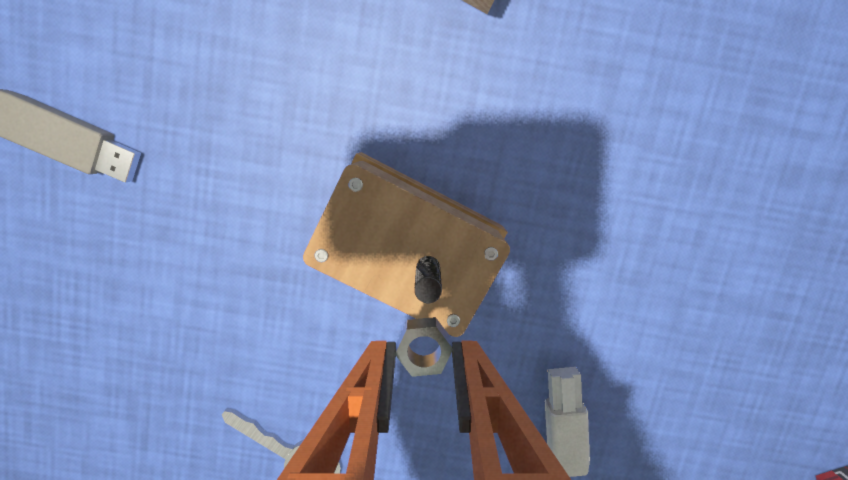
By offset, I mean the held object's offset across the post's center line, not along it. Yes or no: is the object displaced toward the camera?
No
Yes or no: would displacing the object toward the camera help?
Yes
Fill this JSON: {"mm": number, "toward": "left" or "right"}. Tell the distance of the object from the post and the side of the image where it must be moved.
{"mm": 1, "toward": "right"}
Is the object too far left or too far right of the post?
left
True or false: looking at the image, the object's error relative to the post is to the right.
False
